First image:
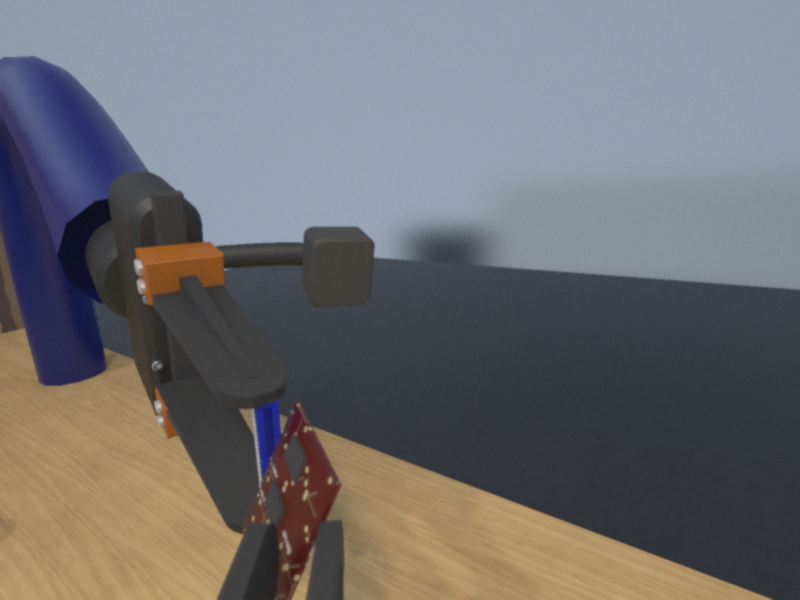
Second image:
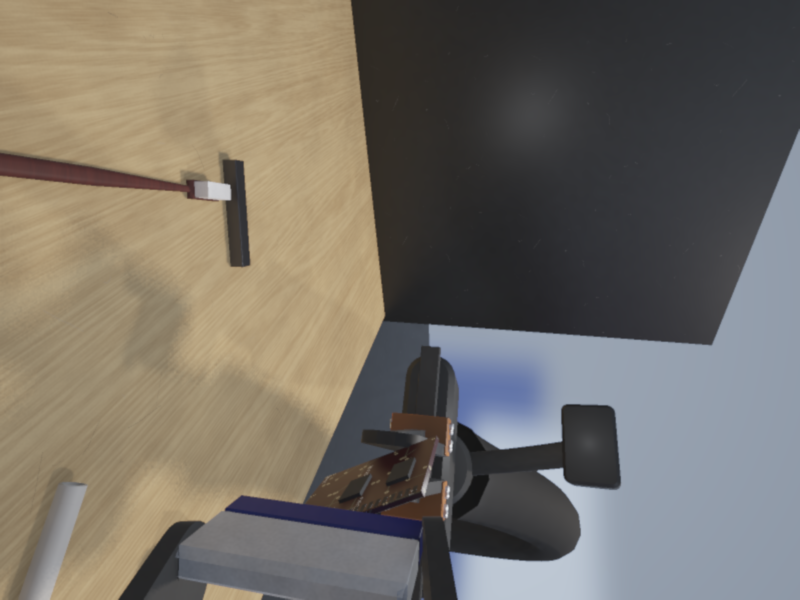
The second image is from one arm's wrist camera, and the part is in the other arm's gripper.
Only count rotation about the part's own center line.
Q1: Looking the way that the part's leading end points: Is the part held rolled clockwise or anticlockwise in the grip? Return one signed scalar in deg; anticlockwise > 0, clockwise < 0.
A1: -27
